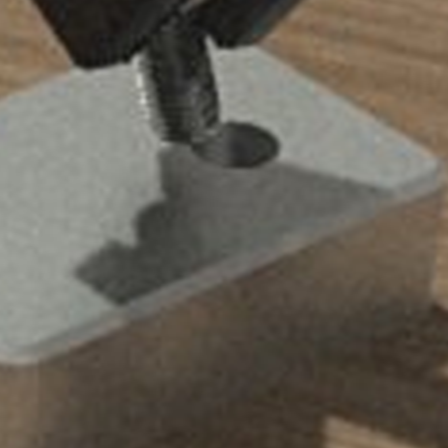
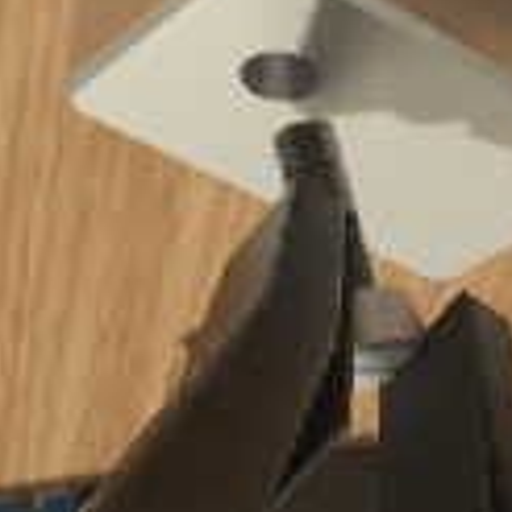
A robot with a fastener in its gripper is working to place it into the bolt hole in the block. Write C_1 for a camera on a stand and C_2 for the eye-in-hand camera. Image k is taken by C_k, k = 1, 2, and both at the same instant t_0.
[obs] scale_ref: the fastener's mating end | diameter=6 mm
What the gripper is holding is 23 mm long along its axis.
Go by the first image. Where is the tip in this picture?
[185, 120]

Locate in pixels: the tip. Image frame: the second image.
[302, 132]

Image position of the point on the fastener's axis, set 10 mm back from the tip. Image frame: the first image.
[167, 35]

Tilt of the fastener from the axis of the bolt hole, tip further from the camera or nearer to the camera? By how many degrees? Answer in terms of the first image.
17 degrees further

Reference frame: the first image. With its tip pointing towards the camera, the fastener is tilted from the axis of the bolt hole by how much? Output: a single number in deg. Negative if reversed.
-17

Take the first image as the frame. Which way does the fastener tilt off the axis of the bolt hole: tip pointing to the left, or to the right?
right

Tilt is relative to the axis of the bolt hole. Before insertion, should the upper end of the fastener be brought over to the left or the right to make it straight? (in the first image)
right

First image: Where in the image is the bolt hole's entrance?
[235, 145]

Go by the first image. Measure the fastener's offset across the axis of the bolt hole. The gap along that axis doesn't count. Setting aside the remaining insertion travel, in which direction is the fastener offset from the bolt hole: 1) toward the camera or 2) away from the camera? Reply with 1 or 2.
1

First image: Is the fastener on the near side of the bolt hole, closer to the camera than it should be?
Yes

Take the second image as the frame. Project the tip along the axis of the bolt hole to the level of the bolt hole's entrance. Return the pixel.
[304, 104]

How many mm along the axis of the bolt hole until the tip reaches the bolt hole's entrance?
3.0 mm

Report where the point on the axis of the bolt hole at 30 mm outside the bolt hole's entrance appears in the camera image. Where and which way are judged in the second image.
[249, 377]

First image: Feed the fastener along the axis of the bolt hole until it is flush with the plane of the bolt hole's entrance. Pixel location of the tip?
[182, 152]

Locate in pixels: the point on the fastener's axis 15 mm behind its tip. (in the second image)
[343, 284]

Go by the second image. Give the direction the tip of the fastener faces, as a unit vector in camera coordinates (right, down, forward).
[-0.25, -0.90, 0.36]

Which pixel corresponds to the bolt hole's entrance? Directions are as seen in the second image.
[280, 77]

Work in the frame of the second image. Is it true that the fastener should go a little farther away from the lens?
No

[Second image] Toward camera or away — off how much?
3.8 mm away from the camera.
